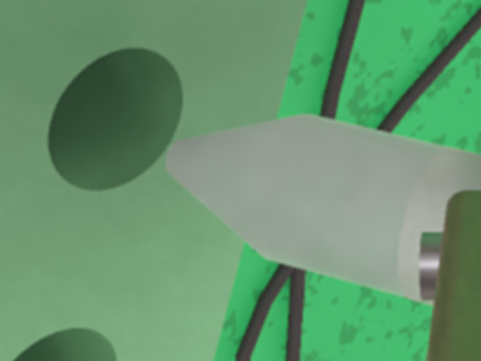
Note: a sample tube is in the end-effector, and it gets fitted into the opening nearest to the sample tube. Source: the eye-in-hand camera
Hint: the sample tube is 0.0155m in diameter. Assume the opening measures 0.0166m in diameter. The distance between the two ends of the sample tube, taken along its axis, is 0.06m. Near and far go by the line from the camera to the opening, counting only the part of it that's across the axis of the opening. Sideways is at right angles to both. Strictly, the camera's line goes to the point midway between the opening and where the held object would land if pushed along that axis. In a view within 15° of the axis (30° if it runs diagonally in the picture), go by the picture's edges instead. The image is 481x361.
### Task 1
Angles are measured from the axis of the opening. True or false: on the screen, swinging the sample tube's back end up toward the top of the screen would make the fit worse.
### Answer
True
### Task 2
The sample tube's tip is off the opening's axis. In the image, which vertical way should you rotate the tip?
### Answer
Up
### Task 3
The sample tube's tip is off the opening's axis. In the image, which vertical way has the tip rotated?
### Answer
Down
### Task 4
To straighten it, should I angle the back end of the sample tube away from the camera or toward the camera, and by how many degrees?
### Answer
Toward the camera, 13 degrees
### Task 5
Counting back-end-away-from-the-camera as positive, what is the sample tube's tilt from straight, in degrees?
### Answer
13 degrees
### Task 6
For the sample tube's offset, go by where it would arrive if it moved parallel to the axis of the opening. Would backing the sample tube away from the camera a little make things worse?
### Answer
Yes
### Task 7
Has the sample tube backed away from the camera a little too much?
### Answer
Yes
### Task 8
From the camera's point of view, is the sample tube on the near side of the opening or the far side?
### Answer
The far side.
